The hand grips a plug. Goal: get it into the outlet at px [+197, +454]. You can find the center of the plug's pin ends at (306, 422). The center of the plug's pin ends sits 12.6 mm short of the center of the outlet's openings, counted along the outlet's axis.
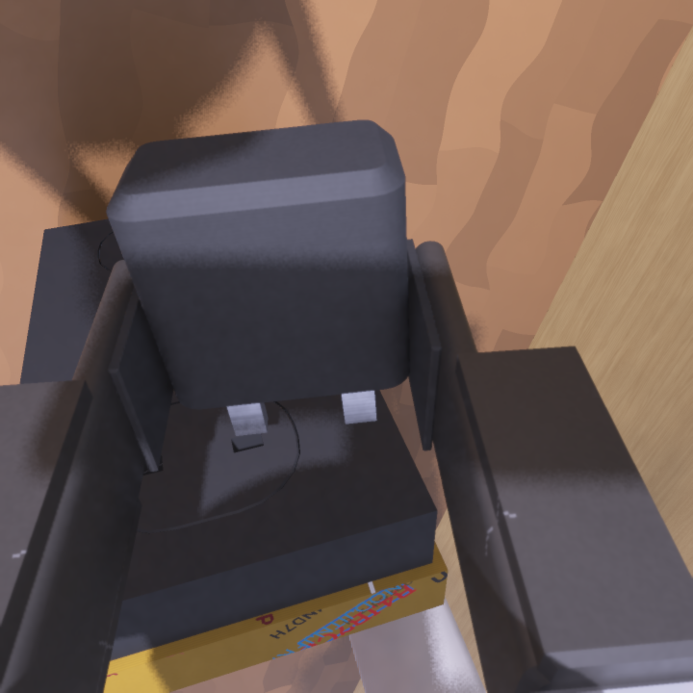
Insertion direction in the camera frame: [0.03, 0.76, 0.65]
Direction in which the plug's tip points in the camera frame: [0.08, 0.75, 0.66]
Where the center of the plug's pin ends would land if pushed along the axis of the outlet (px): (311, 462)
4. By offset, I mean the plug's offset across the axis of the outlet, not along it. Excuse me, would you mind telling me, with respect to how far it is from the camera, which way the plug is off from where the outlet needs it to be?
Too near the camera
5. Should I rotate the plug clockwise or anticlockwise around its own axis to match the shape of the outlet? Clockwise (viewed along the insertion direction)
Anticlockwise
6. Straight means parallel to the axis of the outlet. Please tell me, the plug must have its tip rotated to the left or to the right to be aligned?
To the left.
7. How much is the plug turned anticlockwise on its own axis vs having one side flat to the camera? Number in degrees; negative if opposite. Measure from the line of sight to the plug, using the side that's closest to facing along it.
-7
